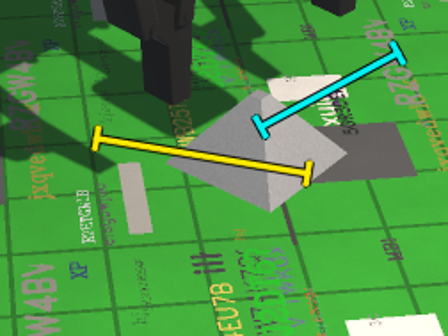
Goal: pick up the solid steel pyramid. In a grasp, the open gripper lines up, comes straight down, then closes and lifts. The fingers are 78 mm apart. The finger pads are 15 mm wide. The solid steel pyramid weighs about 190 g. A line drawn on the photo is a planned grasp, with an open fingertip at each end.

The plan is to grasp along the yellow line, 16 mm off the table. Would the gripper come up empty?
Yes
